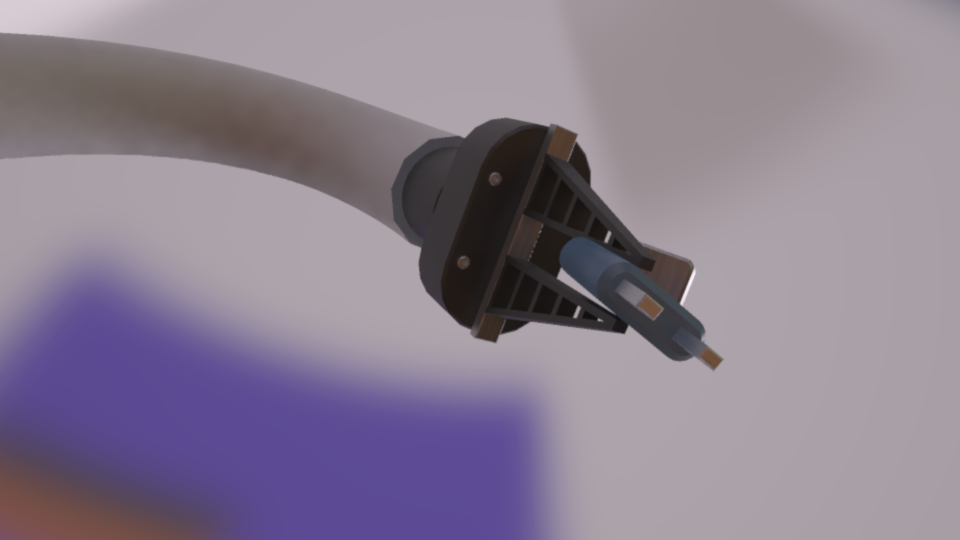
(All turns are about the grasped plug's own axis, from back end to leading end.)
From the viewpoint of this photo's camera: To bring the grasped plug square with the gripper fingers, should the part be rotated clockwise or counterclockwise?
Counterclockwise
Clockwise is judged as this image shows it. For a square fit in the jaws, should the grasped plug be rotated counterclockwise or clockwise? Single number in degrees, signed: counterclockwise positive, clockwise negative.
18.9
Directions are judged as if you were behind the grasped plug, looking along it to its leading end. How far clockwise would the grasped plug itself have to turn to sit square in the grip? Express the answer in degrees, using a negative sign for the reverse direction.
18.9
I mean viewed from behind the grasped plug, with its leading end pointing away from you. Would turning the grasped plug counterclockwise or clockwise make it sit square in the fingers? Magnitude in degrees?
Clockwise, 18.9°
